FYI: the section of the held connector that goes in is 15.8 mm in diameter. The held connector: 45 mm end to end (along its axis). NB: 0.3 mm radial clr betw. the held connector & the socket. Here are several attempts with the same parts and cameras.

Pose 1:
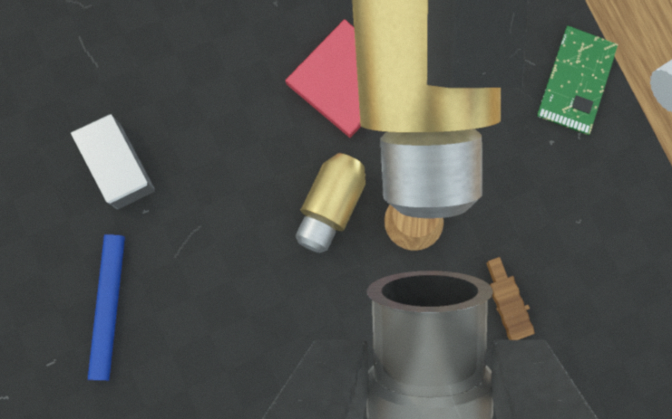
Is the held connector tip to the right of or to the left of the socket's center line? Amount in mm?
0.5 mm right
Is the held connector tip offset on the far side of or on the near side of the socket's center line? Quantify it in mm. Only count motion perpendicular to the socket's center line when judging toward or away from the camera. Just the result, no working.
1.6 mm to the near side
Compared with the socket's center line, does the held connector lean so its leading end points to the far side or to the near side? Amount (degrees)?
2° to the far side
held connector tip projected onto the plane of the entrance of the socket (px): (433, 293)
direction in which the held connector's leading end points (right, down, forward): [0.03, 0.94, 0.34]

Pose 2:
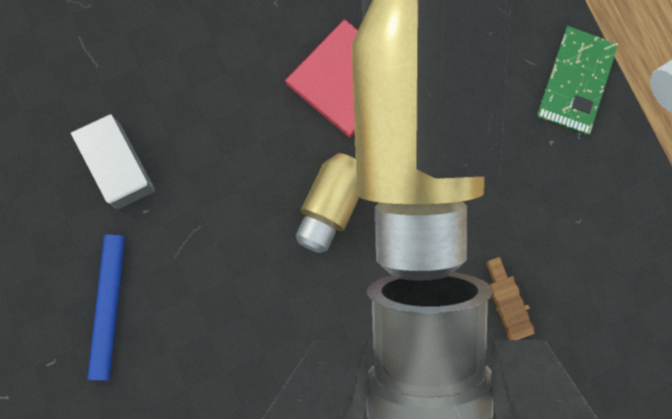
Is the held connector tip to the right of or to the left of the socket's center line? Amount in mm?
1.4 mm left
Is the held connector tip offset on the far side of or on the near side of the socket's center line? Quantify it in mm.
5.4 mm to the far side
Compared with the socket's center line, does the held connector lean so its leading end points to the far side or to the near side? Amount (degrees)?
2° to the near side
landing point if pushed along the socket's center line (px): (421, 280)
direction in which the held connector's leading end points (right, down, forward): [0.01, 0.96, 0.27]
